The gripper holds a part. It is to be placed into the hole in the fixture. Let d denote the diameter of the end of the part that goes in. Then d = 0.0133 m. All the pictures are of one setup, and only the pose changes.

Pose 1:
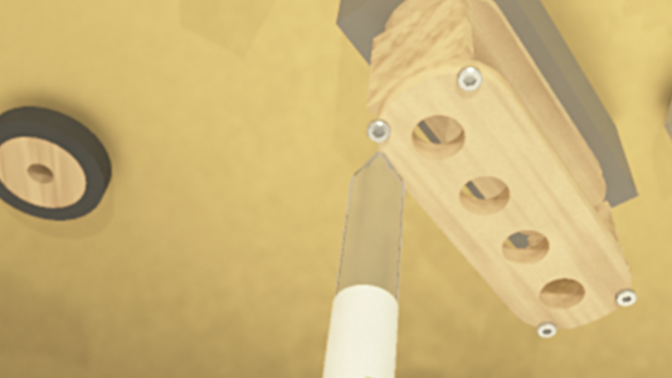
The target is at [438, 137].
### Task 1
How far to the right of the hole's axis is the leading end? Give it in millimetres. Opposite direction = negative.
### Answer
-14.9

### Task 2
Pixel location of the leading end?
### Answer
[380, 156]

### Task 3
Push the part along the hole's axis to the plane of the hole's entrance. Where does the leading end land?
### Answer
[381, 137]

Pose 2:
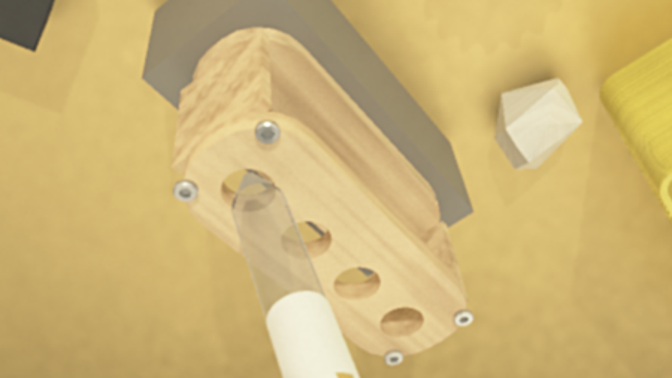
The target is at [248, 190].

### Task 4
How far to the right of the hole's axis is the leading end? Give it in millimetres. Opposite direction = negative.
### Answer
0.1

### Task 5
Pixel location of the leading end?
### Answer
[248, 177]

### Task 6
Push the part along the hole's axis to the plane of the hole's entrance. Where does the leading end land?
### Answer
[248, 171]

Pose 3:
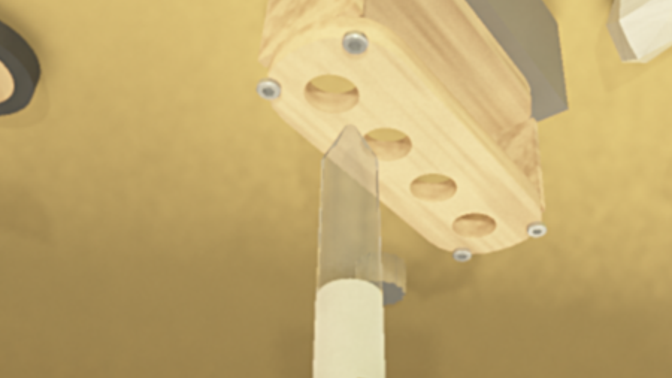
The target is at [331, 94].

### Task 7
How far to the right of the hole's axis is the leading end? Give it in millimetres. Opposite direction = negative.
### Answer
5.4

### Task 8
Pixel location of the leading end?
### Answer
[350, 129]

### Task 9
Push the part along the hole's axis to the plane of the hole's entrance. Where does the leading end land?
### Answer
[353, 94]

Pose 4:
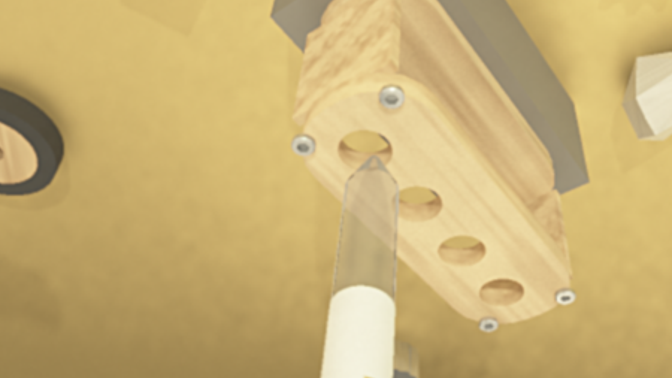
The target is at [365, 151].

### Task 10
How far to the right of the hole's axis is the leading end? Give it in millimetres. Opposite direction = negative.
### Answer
2.5

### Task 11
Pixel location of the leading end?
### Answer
[374, 160]

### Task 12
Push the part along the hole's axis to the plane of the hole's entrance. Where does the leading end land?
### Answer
[374, 153]

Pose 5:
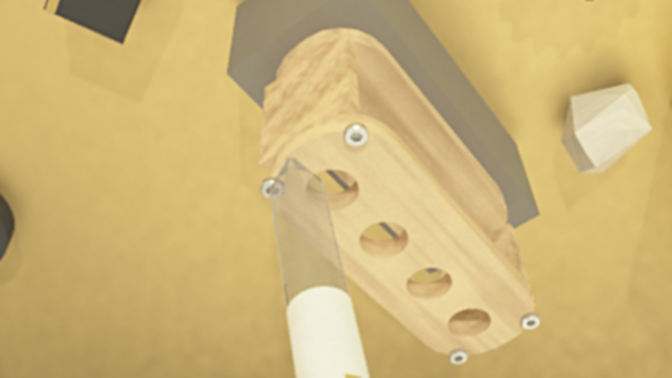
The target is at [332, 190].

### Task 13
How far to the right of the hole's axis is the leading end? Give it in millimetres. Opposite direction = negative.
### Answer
-10.5

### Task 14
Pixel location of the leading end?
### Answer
[291, 162]

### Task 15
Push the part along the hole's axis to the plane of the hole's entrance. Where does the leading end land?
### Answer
[291, 156]
